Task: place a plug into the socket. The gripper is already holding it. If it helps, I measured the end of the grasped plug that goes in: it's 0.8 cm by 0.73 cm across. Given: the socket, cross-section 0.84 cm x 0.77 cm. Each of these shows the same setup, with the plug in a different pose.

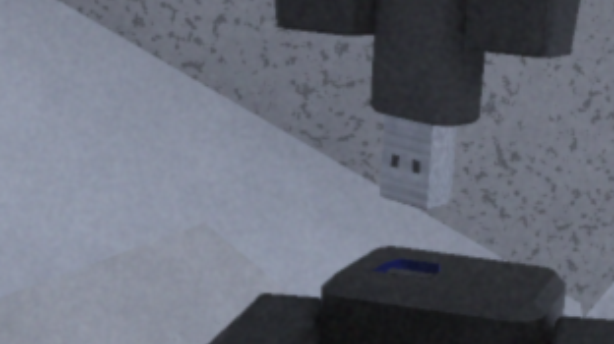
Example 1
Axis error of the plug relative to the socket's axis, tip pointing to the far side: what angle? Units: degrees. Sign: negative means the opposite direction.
+3.0
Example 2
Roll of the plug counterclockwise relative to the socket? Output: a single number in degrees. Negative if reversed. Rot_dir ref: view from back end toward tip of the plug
-16.8
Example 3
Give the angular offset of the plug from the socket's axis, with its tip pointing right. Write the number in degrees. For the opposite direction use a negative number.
-1.3
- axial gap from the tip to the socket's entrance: 10 mm

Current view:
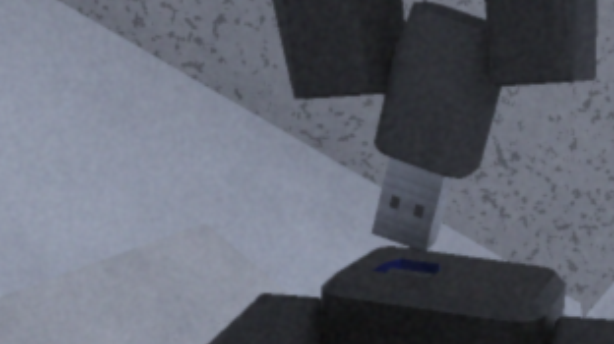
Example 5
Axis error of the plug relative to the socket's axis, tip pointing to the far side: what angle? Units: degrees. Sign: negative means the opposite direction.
+7.7
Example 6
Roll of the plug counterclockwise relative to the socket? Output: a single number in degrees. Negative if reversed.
0.0
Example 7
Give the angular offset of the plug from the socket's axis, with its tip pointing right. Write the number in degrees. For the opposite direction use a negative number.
-10.5
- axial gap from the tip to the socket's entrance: 4 mm

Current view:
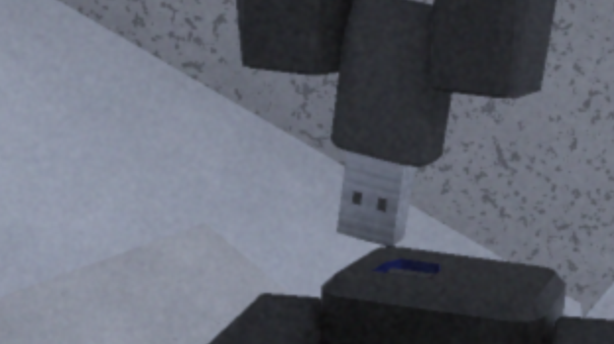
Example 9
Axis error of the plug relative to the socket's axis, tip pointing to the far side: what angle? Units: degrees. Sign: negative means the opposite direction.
+4.1
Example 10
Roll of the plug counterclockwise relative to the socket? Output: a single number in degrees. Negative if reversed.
-0.4
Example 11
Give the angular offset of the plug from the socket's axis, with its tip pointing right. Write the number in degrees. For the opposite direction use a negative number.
-5.9
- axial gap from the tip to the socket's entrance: 5 mm

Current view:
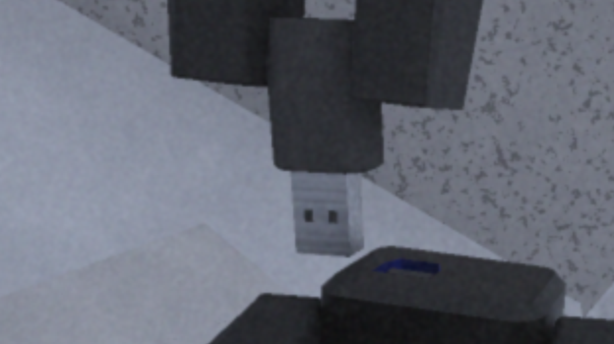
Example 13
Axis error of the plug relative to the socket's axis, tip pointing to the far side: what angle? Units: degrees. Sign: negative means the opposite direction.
-1.1
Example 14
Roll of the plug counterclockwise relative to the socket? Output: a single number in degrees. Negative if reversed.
0.0
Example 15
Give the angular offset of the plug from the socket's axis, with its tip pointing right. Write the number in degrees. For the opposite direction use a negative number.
+4.1
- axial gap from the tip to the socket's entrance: 1 mm

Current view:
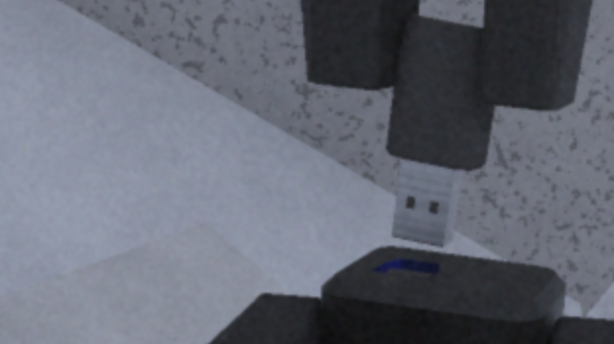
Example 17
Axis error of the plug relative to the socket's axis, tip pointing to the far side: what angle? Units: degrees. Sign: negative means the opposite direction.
-1.3
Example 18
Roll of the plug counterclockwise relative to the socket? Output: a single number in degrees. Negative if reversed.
+0.7
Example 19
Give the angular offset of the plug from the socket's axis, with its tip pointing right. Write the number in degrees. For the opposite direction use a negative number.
-5.1
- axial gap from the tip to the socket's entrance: 2 mm

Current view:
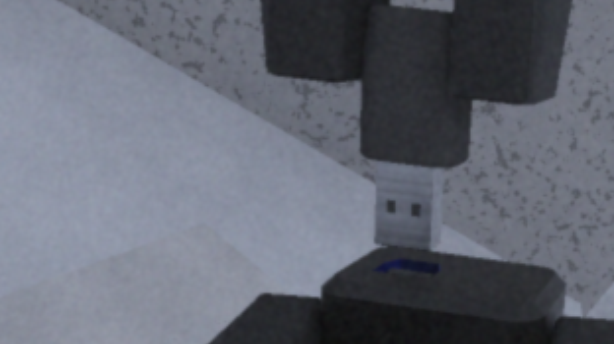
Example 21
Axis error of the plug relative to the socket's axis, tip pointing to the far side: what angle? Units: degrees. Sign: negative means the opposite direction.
0.0
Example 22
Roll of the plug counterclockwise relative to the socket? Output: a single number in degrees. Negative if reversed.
0.0
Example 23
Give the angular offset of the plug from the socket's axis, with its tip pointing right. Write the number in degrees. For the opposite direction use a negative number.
0.0
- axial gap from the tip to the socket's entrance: 4 mm

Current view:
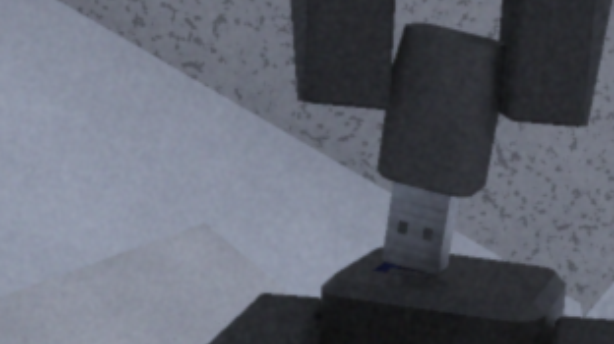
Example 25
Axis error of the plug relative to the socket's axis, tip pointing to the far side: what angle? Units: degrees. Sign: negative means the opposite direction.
+4.7
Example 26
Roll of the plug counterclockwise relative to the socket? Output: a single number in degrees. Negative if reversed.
+0.2
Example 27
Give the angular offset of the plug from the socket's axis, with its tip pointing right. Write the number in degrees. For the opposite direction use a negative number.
-6.1
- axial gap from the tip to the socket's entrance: 2 mm
